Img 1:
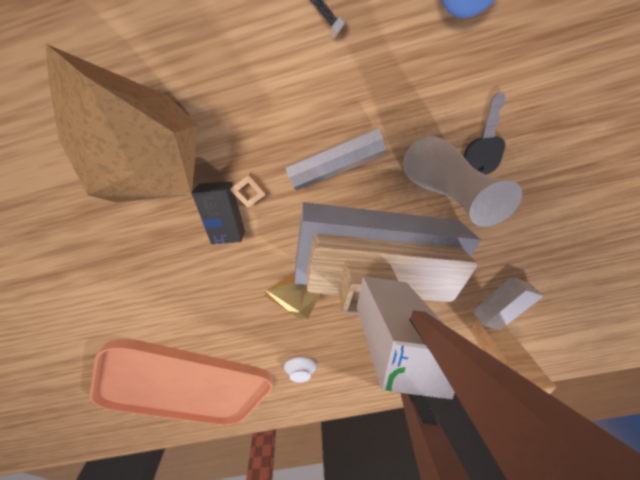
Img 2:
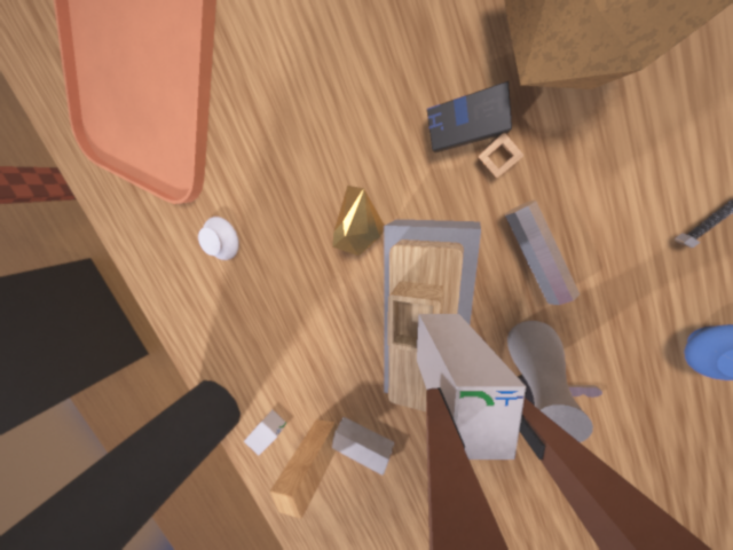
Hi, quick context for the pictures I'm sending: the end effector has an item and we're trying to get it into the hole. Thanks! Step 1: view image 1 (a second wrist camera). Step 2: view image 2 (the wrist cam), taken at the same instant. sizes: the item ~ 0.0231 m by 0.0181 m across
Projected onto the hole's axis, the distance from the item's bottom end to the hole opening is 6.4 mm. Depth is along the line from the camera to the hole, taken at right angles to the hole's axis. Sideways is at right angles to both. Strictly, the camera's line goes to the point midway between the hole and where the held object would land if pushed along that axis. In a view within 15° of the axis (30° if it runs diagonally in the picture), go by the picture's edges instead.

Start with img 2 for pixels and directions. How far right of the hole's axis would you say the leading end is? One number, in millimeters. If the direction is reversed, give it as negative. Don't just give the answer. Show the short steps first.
Leading end at (437, 337), hole at (412, 325)
Gap along the axis ≈ 6.4 mm
Pushed straight in, it lands at (438, 330)
Its miss has a component of 26.4 px right
Scale that way ≈ 2.11 px/mm
Offset = 26.4 / 2.11 = 12.5 mm
Answer: 12.5
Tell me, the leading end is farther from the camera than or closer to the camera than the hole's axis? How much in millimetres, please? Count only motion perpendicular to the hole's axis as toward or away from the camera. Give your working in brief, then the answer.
Img 2: leading end at (437, 337), hole at (412, 325)
Img 1: leading end at (381, 294), hole at (371, 301)
Let g be the gap along the axis, d the offset away from img 2's camera, and s the offset to the right in img 2
s ≈ 12.5 mm
In img 2 it looks 0.2 mm out along the axis: 0.52 g + 0.85 d - 0.07 s = 0.2
In img 1 it looks -2.2 mm out along the axis: 0.77 g + 0.4 d - 0.49 s = -2.2
Solving: g = 6.5 mm, d = -2.7 mm
Answer: Closer, 2.7 mm
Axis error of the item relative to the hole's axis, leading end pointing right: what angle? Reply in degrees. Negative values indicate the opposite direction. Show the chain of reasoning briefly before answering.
Leading end at (437, 337)
50 mm back along its center line: (482, 416)
If it were straight, that would be at (417, 424)
The difference has a component of 59.2 px right
At about 3.75 px/mm, that's 59.2 / 3.75 = 15.8 mm
Its tail end leans asin(15.8 / 50) = 18° that way, so its leading end points left
Answer: -18
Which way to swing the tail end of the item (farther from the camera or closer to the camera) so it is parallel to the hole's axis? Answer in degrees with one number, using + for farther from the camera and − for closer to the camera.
11
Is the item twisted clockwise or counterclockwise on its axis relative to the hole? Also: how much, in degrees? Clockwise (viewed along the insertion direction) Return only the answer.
0°
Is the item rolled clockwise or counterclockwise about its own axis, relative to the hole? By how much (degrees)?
0°
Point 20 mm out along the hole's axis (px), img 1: (380, 331)
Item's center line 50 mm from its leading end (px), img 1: (420, 363)
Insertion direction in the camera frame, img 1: [-0.06, -0.56, 0.83]
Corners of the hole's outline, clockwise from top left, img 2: (394, 301), (433, 306), (430, 349), (393, 342)
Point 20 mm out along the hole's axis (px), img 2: (403, 348)
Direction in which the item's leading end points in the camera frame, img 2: [0.00, -0.22, 0.97]
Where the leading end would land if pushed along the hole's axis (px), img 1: (377, 285)
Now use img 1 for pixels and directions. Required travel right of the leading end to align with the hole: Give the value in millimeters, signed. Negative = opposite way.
-6.3
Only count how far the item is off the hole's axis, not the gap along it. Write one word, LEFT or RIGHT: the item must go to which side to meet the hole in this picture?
LEFT
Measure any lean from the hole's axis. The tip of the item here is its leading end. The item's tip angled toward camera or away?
away
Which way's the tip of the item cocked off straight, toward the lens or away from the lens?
Away
